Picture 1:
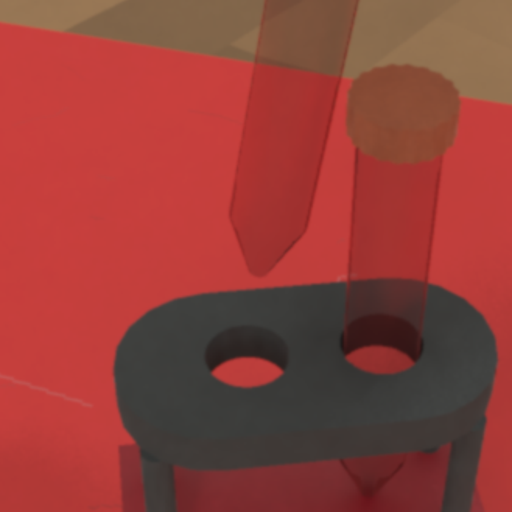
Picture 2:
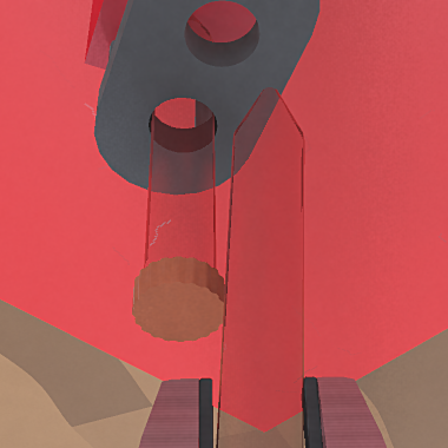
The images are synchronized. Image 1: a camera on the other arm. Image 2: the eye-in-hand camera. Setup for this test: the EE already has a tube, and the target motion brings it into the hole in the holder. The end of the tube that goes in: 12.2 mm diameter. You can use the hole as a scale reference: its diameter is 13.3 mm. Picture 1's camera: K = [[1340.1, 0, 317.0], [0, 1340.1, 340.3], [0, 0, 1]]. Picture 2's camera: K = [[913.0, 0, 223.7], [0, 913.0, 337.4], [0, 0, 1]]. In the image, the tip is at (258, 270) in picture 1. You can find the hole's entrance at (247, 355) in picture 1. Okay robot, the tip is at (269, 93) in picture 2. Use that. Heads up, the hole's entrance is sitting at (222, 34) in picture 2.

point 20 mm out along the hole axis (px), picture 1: (246, 259)
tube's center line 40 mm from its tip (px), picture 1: (301, 55)
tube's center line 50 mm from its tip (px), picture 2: (262, 338)
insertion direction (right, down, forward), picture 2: [-0.02, -0.79, 0.62]
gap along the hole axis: 8.4 mm
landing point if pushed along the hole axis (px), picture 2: (267, 64)
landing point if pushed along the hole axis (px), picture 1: (258, 309)

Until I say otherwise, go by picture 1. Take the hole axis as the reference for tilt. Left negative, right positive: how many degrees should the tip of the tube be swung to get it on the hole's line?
9°

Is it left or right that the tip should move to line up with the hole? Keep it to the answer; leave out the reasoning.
left

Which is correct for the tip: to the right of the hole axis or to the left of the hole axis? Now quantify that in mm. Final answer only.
right, 1.8 mm

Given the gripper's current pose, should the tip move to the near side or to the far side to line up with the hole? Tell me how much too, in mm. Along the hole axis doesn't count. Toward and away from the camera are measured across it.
near side, 10.3 mm

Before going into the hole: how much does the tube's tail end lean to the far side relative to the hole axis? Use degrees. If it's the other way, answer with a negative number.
0
